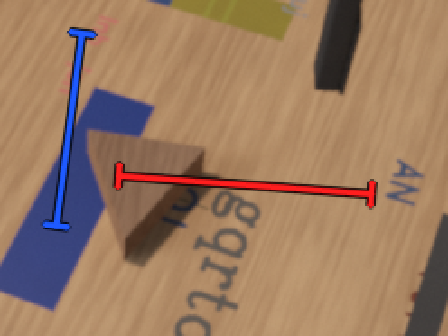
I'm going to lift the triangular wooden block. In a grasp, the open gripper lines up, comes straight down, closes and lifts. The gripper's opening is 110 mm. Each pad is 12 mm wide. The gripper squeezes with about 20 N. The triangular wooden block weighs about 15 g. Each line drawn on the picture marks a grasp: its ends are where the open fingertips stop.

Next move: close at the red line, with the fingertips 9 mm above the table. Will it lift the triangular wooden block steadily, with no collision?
No
